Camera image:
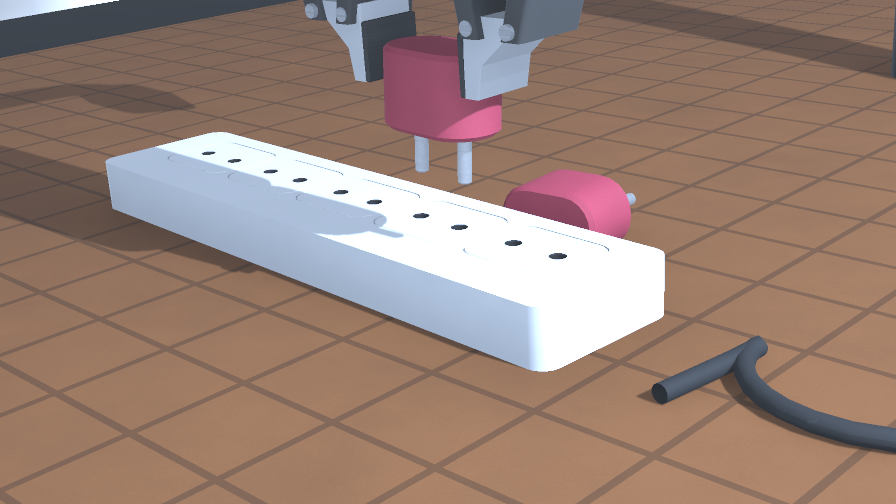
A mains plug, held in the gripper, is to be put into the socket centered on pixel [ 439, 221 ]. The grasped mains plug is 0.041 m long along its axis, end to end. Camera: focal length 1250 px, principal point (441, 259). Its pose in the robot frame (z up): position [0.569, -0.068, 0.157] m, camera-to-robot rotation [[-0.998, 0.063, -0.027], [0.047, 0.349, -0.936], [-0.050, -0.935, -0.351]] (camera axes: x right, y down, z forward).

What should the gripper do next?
Swing the mains plug's back end 2° left, pivoting on its tip. Move the mains plug 2 mm left and 26 mm away from the camera. Then push it straight in.
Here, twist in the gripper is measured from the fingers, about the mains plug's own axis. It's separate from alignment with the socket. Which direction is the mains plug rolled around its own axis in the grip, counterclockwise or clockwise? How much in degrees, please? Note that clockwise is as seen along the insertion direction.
0°
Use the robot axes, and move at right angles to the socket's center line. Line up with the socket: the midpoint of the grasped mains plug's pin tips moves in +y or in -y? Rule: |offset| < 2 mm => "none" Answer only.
-y
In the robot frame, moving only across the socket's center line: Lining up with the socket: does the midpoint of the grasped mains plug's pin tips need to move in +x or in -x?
+x
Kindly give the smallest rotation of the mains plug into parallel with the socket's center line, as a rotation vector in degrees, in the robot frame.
[0, 2, 0]
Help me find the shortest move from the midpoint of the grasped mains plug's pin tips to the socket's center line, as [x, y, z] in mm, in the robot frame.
[1.1, -26.1, 0.0]
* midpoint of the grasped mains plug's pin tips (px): (443, 176)
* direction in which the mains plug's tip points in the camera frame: [0.01, 0.94, 0.35]
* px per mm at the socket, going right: 2.9
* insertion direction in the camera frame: [0.05, 0.94, 0.35]
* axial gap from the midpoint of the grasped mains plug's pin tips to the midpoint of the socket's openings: 24 mm
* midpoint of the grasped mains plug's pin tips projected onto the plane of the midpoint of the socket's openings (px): (446, 247)
